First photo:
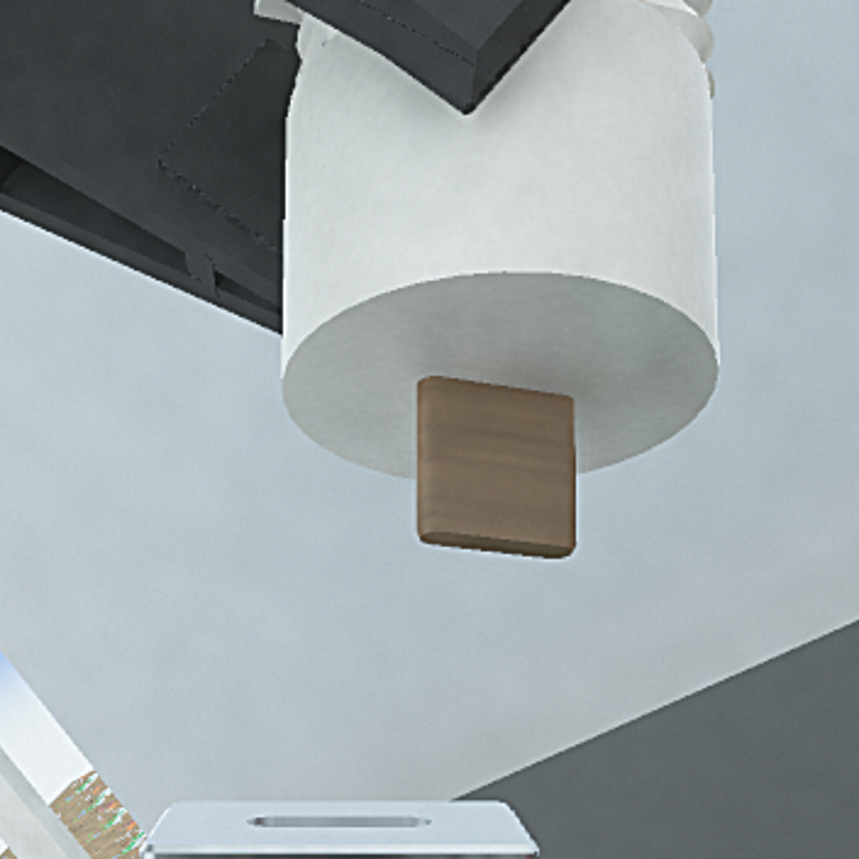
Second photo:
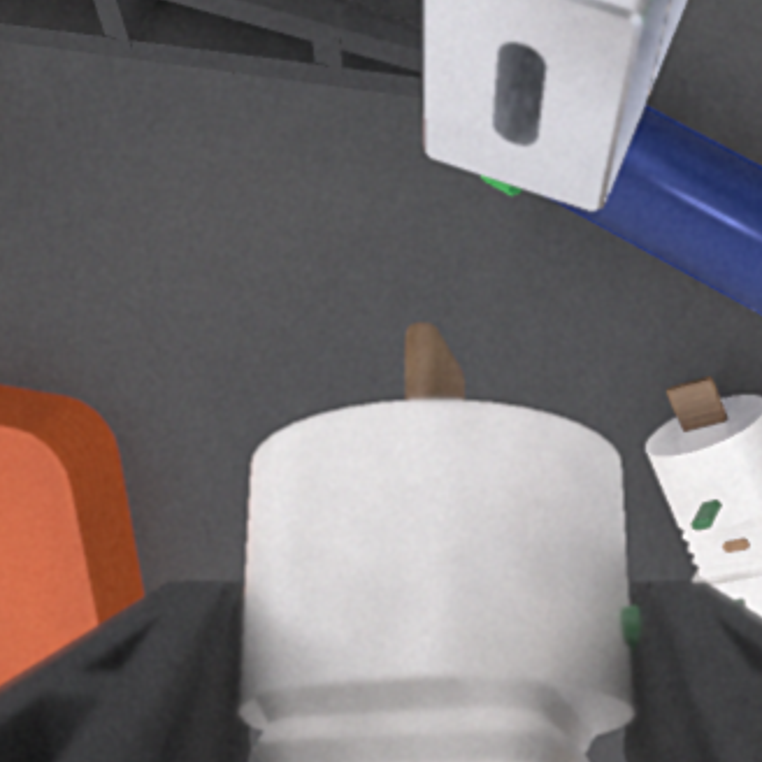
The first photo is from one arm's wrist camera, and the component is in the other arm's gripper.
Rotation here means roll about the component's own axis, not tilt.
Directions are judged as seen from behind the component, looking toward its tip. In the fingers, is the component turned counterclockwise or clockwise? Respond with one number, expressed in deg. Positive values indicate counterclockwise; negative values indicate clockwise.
15

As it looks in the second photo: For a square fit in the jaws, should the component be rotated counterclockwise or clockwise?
clockwise
